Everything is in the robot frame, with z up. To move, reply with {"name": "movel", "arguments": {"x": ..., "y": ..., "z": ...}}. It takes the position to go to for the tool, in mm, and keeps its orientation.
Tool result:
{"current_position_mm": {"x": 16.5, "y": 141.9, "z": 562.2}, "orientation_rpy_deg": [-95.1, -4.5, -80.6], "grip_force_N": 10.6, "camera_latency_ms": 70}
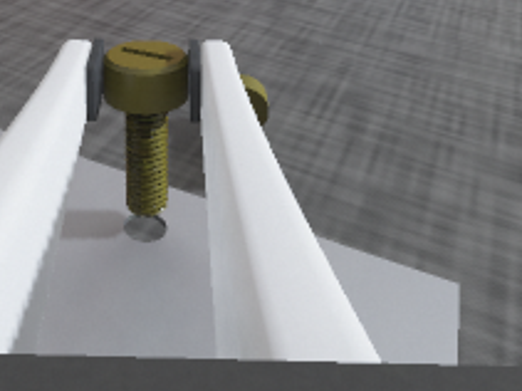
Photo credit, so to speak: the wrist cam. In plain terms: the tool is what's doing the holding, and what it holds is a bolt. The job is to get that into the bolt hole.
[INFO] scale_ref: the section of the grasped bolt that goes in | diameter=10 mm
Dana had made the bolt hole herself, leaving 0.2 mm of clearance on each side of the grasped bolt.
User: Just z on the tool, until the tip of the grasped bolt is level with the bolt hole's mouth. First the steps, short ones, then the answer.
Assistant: Now at {"x": 16.5, "y": 141.9, "z": 562.2}
Move by {"x": 0.0, "y": 0.0, "z": -5.0}
x: 16.5 + 0.0 = 16.5
y: 141.9 + 0.0 = 141.9
z: 562.2 - 5.0 = 557.2
Final answer: {"name": "movel", "arguments": {"x": 16.5, "y": 141.9, "z": 557.2}}
